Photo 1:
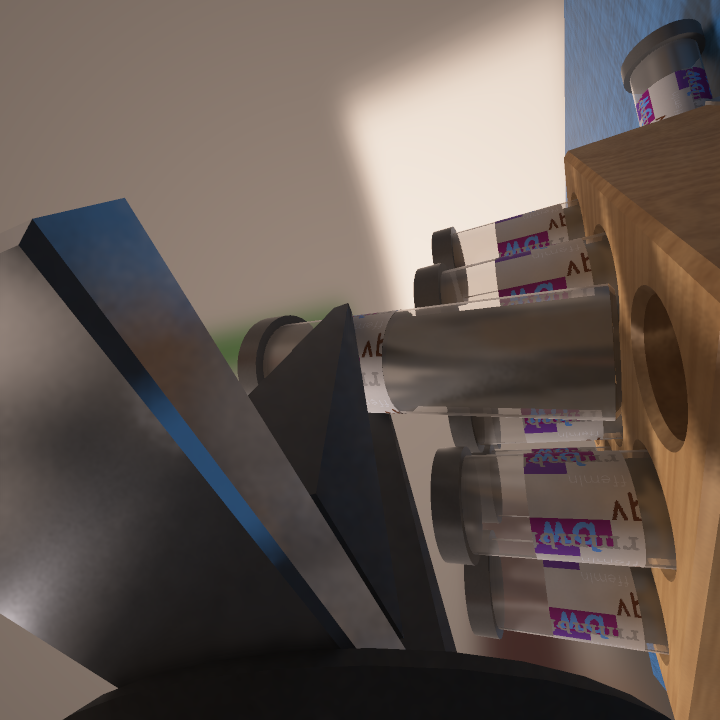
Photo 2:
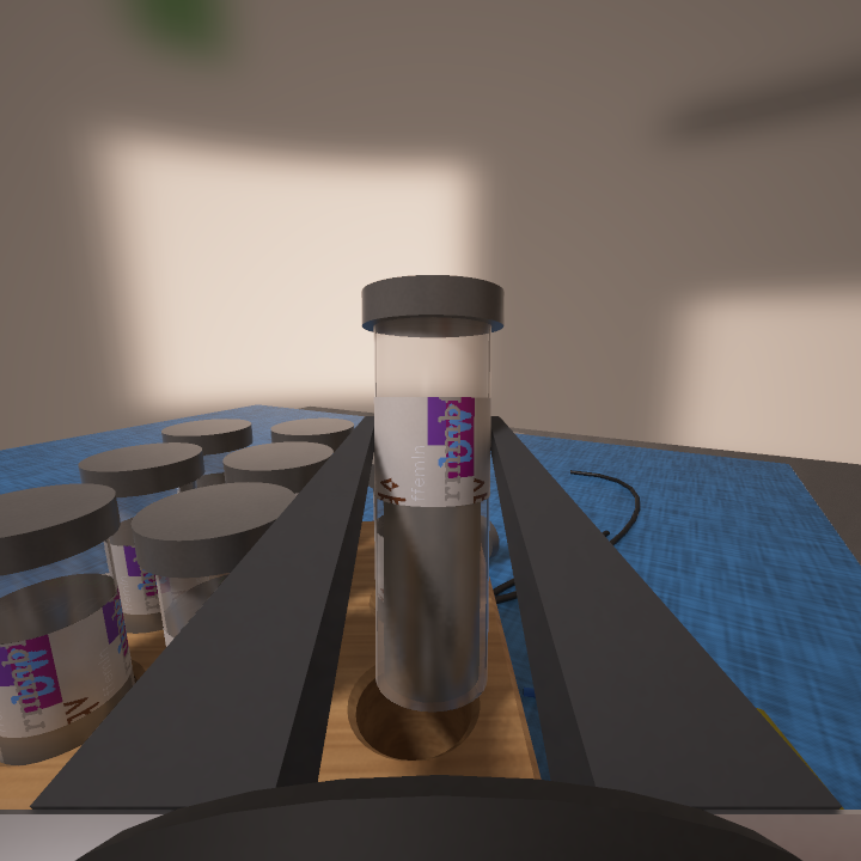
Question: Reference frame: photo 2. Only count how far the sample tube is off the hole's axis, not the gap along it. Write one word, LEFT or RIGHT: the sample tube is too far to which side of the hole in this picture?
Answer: RIGHT

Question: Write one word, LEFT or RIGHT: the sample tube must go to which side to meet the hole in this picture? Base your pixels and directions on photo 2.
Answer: LEFT

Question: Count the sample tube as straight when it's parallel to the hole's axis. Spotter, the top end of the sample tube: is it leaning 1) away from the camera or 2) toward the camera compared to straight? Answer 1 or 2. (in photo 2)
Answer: 1
